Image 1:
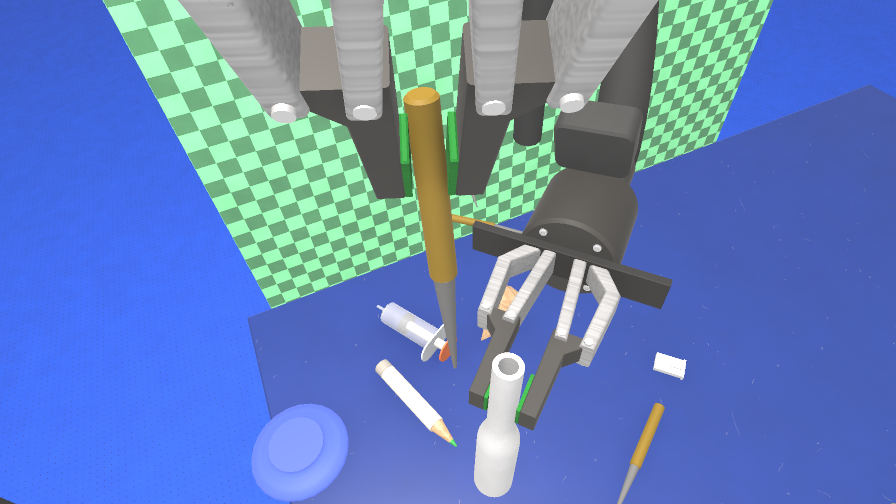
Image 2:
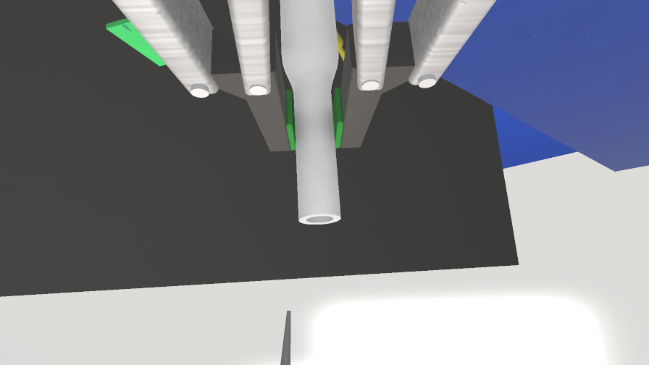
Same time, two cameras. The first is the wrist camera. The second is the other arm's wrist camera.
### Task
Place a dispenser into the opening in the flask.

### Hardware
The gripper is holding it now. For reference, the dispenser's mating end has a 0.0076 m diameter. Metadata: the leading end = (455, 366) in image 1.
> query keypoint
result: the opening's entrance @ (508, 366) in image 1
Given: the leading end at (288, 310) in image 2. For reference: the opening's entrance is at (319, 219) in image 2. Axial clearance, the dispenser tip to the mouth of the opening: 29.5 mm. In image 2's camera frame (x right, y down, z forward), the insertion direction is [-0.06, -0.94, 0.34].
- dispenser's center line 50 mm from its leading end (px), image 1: (443, 276)
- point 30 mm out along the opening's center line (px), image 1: (514, 325)
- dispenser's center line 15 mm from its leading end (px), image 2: (286, 351)
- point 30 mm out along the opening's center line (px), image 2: (325, 307)
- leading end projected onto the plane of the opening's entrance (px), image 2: (286, 237)
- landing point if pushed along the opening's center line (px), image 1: (454, 405)
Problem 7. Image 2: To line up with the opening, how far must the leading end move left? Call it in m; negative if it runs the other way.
-0.013
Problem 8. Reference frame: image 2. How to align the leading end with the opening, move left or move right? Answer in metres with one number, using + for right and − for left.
+0.013
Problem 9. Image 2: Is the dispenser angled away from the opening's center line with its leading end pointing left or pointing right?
right
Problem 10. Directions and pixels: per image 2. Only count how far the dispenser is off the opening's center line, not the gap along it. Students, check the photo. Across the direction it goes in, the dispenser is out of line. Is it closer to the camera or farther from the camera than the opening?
Farther
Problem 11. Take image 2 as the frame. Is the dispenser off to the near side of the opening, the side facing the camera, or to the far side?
far
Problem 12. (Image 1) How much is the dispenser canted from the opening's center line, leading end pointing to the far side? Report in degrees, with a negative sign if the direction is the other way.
-2
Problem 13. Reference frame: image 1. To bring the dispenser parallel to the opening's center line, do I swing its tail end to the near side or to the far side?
near side
